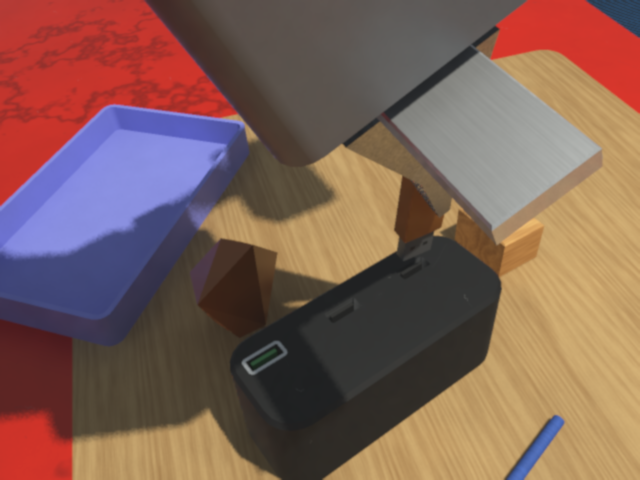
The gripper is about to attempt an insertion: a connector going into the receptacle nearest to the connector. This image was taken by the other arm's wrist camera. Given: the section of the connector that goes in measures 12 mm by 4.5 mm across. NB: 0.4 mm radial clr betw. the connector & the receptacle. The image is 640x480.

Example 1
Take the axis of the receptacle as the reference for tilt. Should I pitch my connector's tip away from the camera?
No.

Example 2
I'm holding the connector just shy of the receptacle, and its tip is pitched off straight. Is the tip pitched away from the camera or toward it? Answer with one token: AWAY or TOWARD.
AWAY

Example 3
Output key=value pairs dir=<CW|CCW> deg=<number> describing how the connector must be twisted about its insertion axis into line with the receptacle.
dir=CCW deg=7

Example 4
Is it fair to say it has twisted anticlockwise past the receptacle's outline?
No

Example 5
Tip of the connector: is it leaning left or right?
Left.
